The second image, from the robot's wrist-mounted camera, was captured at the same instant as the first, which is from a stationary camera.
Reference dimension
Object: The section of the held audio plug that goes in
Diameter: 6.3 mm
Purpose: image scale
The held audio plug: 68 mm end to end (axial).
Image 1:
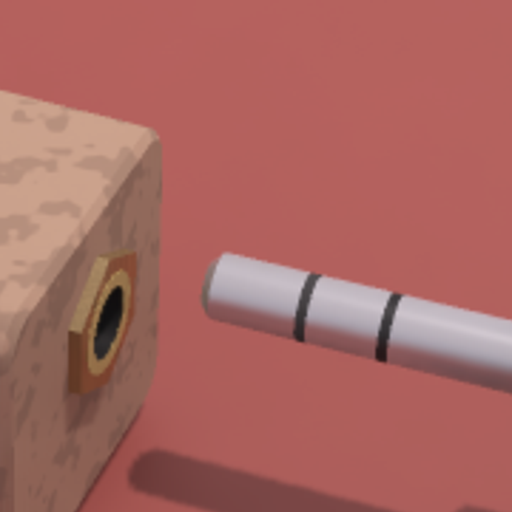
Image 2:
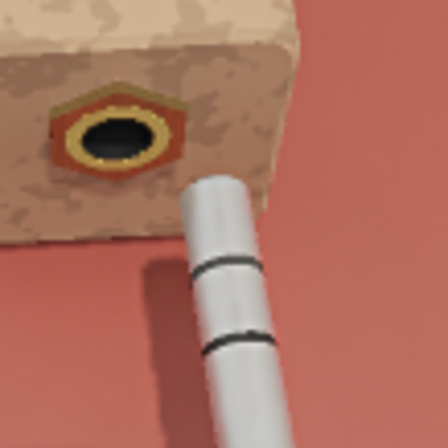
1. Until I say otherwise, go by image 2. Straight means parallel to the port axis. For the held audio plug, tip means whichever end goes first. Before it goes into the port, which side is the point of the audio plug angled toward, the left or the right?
It's angled toward the left.

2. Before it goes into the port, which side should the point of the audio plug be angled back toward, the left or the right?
It should be angled back toward the right.

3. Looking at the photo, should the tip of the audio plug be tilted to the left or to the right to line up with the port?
To the right.

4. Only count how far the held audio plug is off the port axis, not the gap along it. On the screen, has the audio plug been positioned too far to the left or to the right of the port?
It has been positioned too far to the right.

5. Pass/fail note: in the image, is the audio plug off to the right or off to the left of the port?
Off to the right

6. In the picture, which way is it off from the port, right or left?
right
